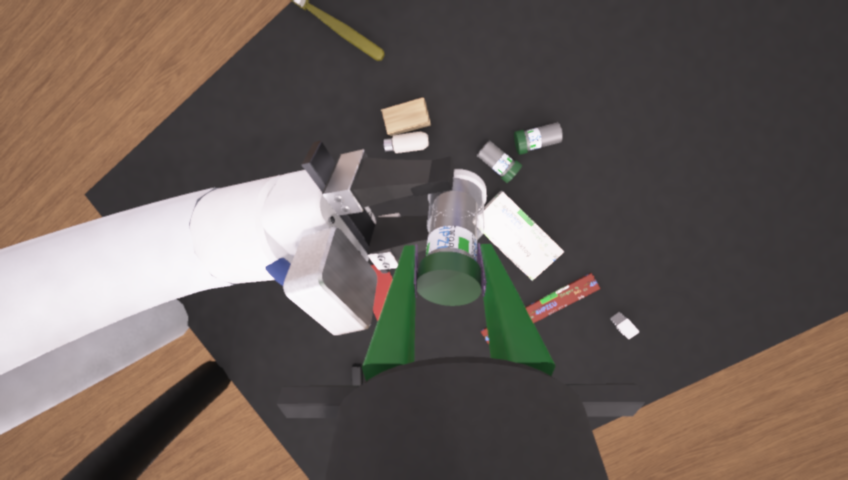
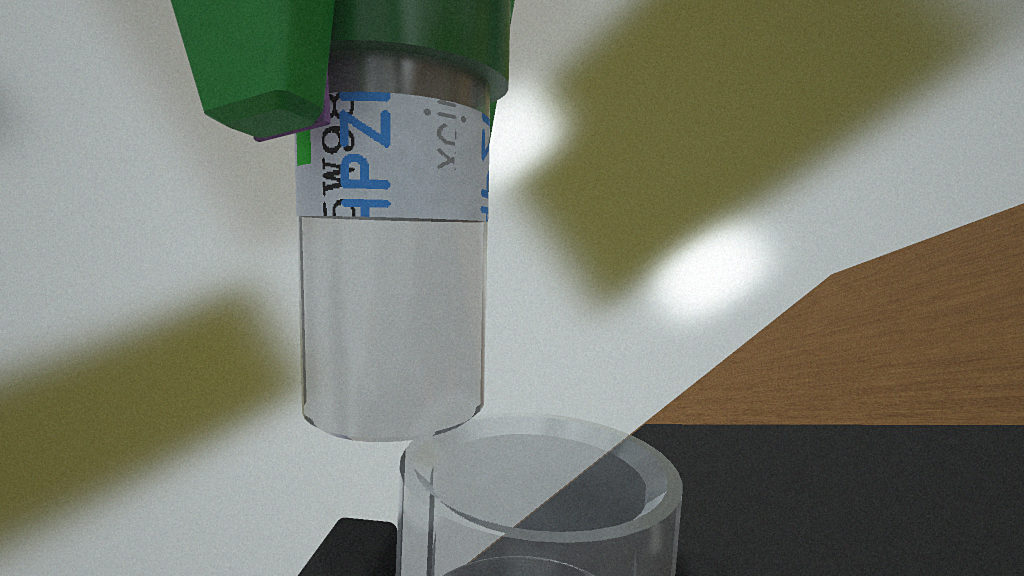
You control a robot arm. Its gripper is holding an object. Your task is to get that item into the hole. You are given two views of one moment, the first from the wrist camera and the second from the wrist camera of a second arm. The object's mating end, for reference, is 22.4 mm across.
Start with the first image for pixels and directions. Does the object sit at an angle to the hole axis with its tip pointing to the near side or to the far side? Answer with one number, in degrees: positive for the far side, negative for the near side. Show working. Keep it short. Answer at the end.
Tip at (455, 206)
30 mm back along its center line: (451, 252)
If it were straight, that would be at (453, 253)
The difference has a component of 0.8 px to the near side
At about 1.36 px/mm, that's 0.8 / 1.36 = 0.6 mm
Its tail end leans asin(0.6 / 30) = 1° that way, so its tip points to the far side
So: 1

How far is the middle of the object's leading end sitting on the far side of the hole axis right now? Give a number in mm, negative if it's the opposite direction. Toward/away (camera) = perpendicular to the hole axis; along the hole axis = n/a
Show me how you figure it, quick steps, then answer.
The first image: tip at (455, 206), hole at (455, 227)
The second image: tip at (397, 408), hole at (539, 459)
Let g be the gap along the axis, d the offset away from the first image's camera, and s the offset to the right in the first image
s ≈ -0.6 mm
In the first image it looks -10.5 mm out along the axis: 0.74 g + 0.67 d = -10.5
In the second image it looks -18.5 mm across the axis (right is positive): 0.96 d + 0.28 s = -18.5
Solving: g = 3.1 mm, d = -19.1 mm
So: -19.1
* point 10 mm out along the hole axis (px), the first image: (455, 241)
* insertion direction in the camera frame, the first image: [0.08, -0.77, 0.63]
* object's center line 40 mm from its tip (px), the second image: (396, 83)
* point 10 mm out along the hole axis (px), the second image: (544, 375)
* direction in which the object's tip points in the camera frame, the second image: [-0.02, 0.99, 0.11]
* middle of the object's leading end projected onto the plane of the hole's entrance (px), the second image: (396, 431)
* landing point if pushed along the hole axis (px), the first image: (455, 202)
